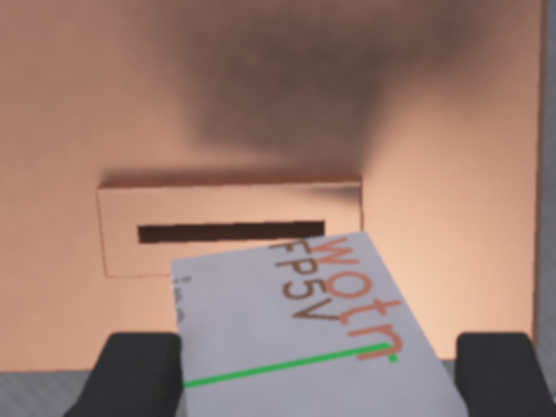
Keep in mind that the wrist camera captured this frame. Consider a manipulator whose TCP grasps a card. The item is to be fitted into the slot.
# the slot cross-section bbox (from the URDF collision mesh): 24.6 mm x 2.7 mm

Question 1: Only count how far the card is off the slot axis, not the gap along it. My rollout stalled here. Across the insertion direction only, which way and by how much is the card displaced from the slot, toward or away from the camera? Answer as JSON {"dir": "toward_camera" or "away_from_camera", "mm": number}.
{"dir": "toward_camera", "mm": 2.8}
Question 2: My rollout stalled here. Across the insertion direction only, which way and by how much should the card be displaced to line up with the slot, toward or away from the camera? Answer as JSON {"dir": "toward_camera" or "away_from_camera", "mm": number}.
{"dir": "away_from_camera", "mm": 2.8}
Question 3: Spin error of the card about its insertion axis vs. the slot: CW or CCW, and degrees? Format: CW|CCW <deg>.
CW 2
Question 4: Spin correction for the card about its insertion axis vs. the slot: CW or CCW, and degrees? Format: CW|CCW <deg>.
CCW 2
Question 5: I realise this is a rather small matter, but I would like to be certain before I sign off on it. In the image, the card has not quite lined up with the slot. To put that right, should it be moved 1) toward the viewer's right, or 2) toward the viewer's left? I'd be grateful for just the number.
2
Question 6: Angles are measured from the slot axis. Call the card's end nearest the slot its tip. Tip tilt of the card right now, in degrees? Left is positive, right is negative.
+16°
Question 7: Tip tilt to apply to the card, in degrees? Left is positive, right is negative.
-16°
